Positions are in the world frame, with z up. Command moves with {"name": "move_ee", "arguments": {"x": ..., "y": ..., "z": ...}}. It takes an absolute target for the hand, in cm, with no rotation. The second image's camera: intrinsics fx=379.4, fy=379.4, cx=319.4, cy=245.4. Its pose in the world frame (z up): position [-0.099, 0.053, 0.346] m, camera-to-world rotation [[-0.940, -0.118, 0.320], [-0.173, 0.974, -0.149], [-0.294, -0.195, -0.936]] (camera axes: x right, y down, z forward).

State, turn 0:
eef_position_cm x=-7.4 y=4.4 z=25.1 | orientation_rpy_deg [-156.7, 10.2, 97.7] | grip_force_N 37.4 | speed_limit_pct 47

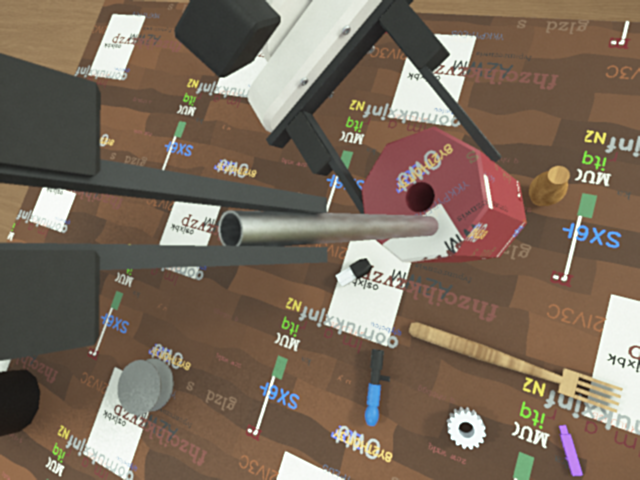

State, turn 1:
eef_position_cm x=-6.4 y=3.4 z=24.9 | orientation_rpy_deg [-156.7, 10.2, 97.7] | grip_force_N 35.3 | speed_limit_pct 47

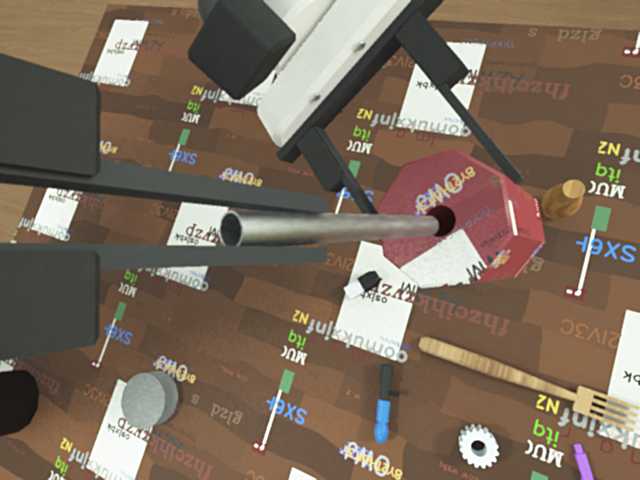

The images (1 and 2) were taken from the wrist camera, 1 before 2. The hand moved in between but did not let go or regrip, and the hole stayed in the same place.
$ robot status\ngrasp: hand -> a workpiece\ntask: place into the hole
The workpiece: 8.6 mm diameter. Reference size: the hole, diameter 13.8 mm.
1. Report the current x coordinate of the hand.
-6.4 cm
